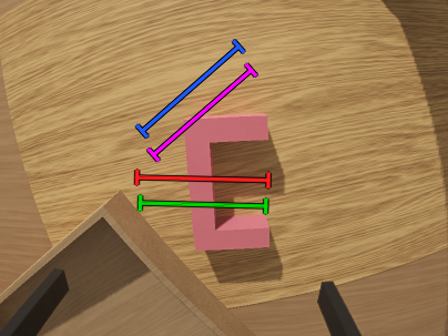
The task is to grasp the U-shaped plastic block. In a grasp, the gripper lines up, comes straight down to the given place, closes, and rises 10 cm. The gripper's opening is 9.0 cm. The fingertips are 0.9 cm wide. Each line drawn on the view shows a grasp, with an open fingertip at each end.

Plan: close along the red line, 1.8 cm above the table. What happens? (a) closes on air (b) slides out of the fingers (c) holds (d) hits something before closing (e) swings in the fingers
c
